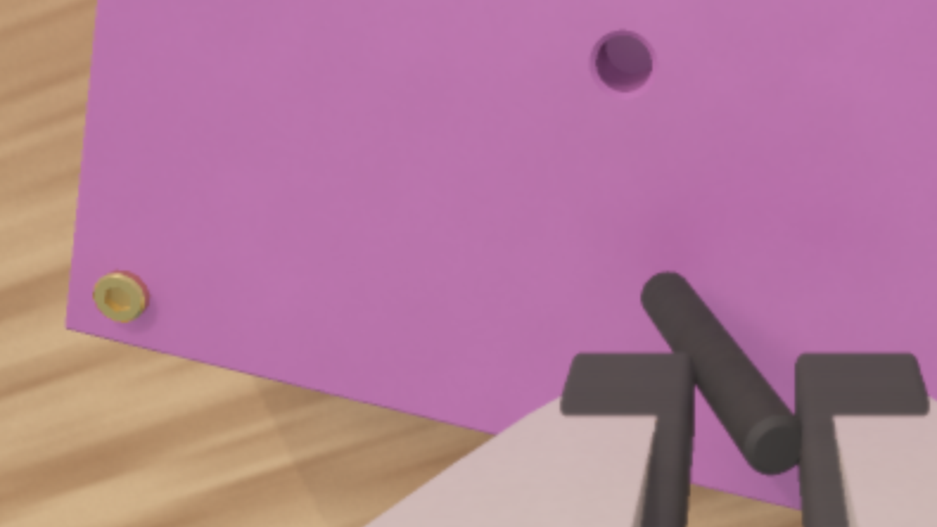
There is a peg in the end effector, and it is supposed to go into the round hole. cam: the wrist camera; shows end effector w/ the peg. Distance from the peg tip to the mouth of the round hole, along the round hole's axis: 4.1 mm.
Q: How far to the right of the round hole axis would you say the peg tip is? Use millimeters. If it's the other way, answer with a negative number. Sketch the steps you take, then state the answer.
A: Tip at [664, 293], round hole at [623, 65]
Gap along the axis ≈ 4.1 mm
Pushed straight in, it lands at [666, 279]
Its miss has a component of 37.2 px to the right
Scale that way ≈ 10.57 px/mm
Offset = 37.2 / 10.57 = 3.5 mm
Answer: 3.5
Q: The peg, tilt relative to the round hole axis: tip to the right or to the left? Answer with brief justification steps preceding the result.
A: Tip at [664, 293]
30 mm back along its center line: [761, 426]
If it were straight, that would be at [642, 426]
The difference has a component of 118.8 px to the right
At about 13.36 px/mm, that's 118.8 / 13.36 = 8.9 mm
Its tail end leans asin(8.9 / 30) = 17° that way, so its tip points to the left
Answer: Left
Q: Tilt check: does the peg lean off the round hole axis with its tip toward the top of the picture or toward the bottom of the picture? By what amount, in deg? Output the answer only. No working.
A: Up, 1°
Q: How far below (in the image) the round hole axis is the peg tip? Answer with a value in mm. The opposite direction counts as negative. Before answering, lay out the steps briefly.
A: Tip at [664, 293], round hole at [623, 65]
Gap along the axis ≈ 4.1 mm
Pushed straight in, it lands at [666, 279]
Its miss has a component of 214.8 px toward the bottom of the picture
Scale that way ≈ 10.35 px/mm
Offset = 214.8 / 10.35 = 20.8 mm
Answer: 20.8
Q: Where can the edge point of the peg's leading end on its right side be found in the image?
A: [683, 291]
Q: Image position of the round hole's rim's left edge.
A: [595, 65]
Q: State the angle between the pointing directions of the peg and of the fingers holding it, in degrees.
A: 17°
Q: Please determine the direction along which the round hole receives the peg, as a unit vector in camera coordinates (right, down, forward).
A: [0.00, -0.37, 0.93]
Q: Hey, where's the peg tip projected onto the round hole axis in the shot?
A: [619, 73]
